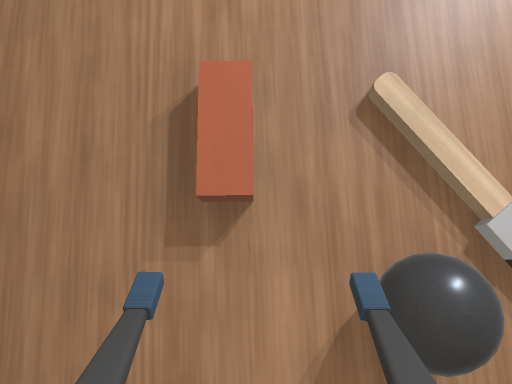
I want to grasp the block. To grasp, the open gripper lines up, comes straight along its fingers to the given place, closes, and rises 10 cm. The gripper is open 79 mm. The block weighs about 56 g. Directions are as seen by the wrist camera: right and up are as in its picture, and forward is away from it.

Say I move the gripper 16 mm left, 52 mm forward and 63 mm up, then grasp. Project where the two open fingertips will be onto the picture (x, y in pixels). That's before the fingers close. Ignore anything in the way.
[158, 145] and [297, 146]

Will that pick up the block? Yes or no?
No
